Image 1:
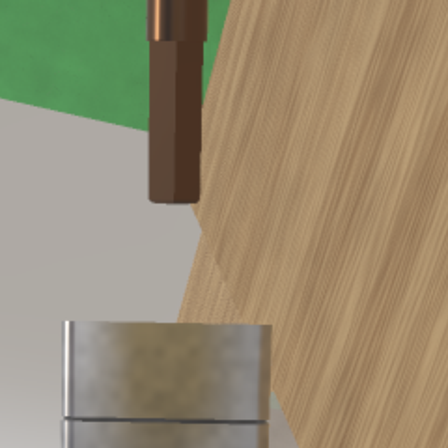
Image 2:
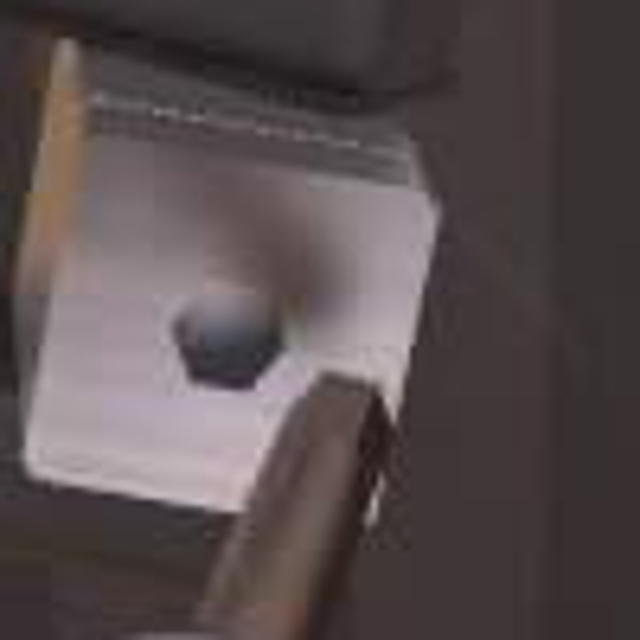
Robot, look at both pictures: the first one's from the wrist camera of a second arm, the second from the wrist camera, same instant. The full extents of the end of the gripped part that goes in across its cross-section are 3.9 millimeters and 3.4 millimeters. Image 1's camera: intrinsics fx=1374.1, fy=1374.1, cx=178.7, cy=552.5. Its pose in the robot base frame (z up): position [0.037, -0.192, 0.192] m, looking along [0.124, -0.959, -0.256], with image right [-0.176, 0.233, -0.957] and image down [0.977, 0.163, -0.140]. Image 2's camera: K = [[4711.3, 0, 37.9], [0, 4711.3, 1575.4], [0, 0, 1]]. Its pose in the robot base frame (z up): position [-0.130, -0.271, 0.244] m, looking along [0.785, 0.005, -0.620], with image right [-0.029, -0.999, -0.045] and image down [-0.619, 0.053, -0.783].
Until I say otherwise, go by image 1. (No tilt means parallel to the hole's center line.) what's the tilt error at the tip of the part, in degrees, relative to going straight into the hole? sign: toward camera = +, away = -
-10°
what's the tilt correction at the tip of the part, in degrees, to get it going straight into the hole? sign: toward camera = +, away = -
+10°
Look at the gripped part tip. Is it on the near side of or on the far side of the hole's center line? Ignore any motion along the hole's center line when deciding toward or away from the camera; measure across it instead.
far side
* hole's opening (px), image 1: (167, 322)
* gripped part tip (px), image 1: (174, 202)
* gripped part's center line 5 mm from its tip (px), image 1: (175, 123)
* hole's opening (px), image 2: (228, 337)
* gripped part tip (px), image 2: (341, 421)
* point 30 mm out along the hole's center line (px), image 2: (283, 583)
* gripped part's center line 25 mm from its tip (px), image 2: (266, 612)
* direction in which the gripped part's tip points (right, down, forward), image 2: [0.15, -0.45, 0.88]
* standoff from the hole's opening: 7.9 mm
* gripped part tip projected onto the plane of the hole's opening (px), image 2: (325, 363)
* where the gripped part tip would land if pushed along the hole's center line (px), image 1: (171, 323)
